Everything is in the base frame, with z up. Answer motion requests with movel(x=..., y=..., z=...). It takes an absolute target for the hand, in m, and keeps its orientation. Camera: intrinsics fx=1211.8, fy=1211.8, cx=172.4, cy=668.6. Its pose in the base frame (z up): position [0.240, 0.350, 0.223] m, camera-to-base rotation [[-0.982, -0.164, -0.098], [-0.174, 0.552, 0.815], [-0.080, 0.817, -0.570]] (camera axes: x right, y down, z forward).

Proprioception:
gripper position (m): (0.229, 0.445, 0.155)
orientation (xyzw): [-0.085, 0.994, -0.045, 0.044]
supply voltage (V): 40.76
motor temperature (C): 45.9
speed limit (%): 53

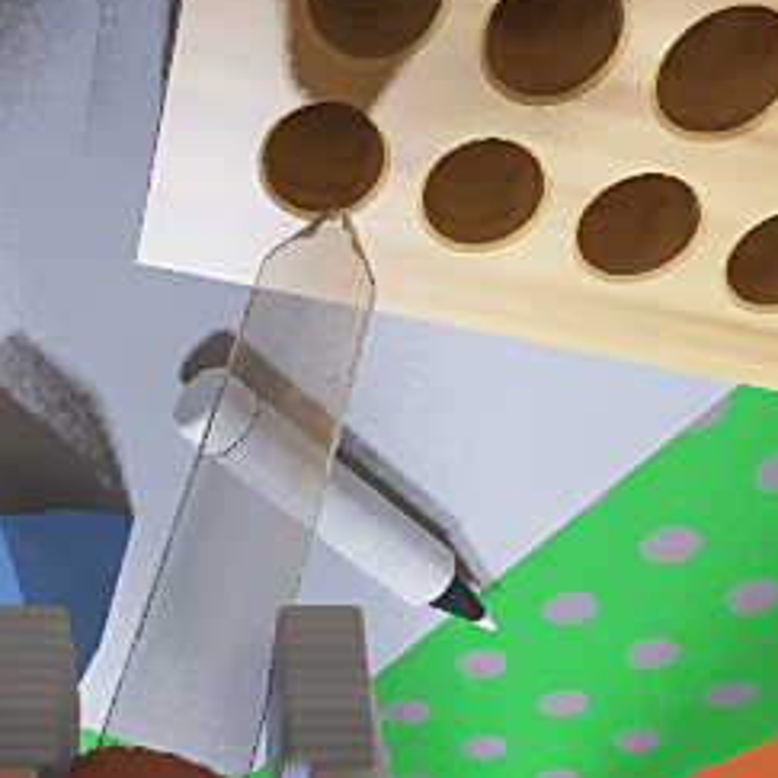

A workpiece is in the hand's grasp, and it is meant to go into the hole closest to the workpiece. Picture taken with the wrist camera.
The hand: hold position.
movel(x=0.229, y=0.445, z=0.155)
